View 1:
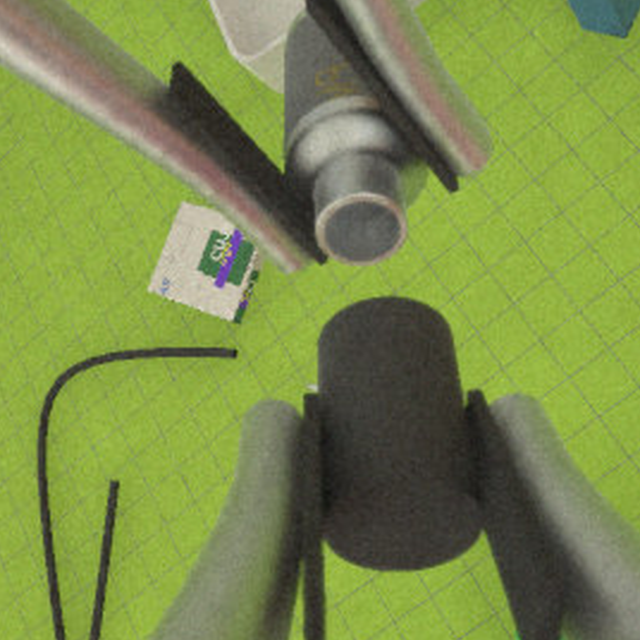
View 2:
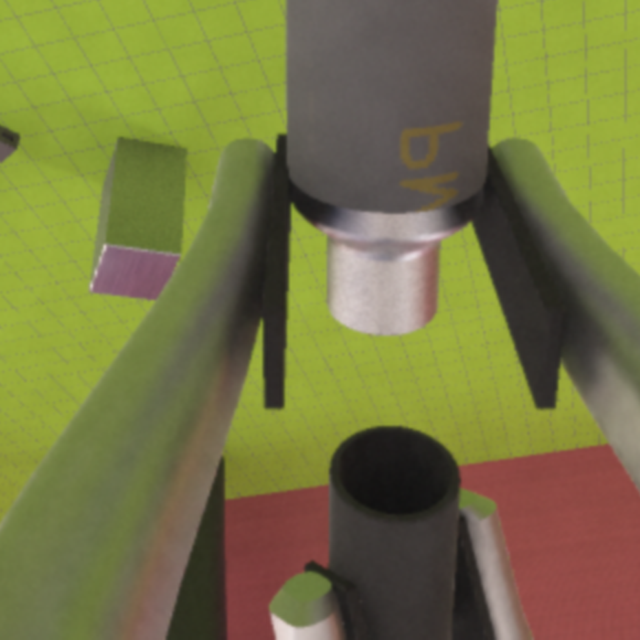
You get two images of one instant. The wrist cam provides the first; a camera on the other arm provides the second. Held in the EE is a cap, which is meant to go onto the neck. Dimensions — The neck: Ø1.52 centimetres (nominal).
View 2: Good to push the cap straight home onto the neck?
Not yet. Shift the cap 2.5 mm to the left. Then guide it straight on.
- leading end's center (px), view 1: [384, 344]
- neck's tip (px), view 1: [362, 232]
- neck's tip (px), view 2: [381, 303]
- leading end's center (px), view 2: [394, 469]
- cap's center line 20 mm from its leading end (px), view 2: [390, 577]
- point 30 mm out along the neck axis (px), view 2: [377, 480]
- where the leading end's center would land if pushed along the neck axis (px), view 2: [400, 306]
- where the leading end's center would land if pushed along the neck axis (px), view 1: [372, 222]
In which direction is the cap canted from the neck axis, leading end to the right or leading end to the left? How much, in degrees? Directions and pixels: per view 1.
0 degrees
